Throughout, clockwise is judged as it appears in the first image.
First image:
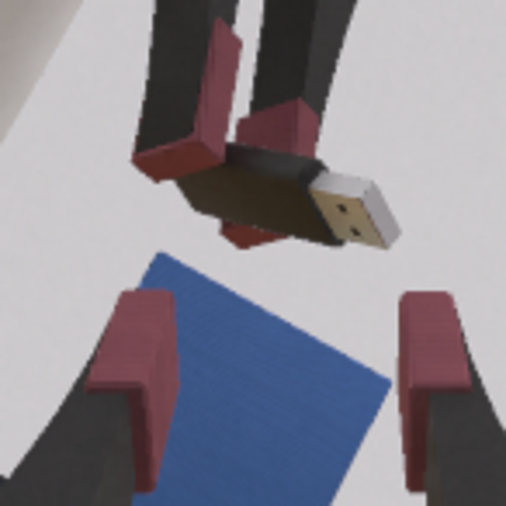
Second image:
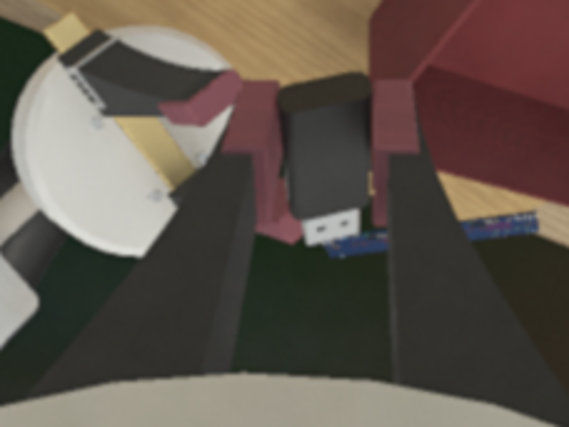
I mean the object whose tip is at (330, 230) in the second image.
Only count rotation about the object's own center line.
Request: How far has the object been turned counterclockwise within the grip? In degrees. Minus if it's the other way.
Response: -16
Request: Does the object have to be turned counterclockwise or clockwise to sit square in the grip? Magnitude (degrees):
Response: 16° counterclockwise
